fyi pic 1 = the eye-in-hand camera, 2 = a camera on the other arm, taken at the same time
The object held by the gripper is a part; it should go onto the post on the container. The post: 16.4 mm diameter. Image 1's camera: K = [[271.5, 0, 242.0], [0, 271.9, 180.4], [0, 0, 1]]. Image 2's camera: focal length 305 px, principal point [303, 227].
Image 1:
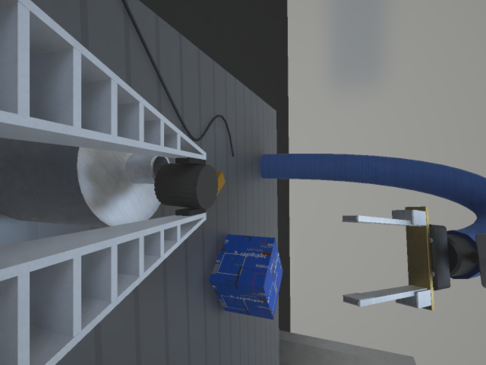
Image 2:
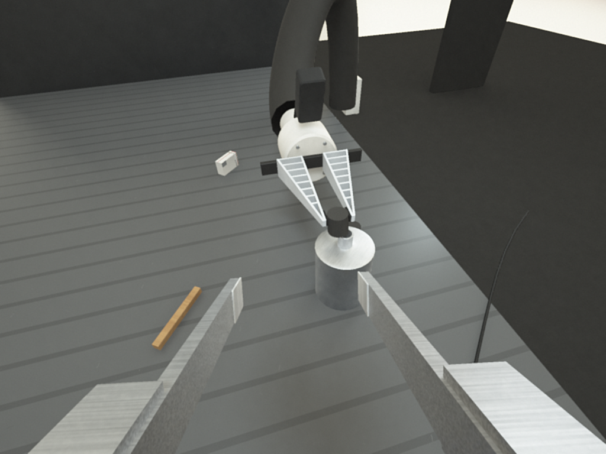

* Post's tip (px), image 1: [161, 168]
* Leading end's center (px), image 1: [168, 184]
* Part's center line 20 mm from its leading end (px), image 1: [201, 186]
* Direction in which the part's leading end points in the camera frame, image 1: [-0.93, -0.06, 0.37]
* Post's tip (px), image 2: [345, 233]
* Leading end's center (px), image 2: [338, 230]
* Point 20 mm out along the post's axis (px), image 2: [347, 219]
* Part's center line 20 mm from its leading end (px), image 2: [337, 216]
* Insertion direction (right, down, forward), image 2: [0.03, 0.73, 0.69]
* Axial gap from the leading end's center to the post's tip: 5.1 mm
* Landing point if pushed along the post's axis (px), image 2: [337, 233]
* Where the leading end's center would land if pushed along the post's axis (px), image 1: [159, 184]
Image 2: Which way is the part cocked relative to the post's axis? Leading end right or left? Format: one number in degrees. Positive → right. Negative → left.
+3
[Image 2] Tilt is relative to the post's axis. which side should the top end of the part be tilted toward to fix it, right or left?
right
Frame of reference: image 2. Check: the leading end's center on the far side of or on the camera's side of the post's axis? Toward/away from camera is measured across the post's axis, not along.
Camera's side
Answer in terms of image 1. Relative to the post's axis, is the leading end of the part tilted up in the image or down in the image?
Up
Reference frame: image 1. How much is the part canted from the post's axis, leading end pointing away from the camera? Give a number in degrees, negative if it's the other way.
+1
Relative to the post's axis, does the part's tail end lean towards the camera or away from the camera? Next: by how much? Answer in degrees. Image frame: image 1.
Towards, 1°
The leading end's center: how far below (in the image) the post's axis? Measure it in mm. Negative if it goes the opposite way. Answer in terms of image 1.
+8.3
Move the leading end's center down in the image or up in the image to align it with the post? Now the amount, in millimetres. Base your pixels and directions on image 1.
Up, 8.3 mm
